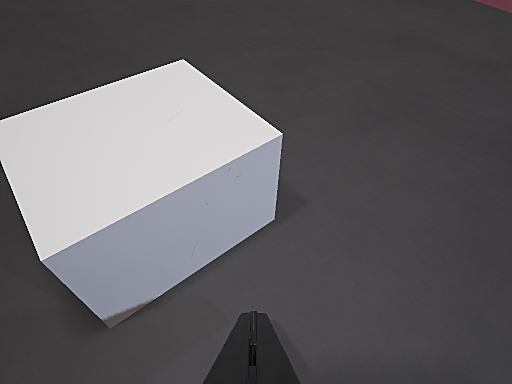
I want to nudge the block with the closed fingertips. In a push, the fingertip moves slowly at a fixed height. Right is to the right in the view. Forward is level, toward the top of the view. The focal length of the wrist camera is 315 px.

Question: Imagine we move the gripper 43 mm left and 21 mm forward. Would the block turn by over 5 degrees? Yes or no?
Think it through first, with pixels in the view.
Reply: The push goes from [253, 320] to [135, 262].
In the view, it goes mostly left.
The center of mass is at [150, 178]. Projected to the push's height, it's at [159, 202].
The push's line passes below the center of mass.
Pushing left, below the center of mass, turns it clockwise.
Answer: Yes
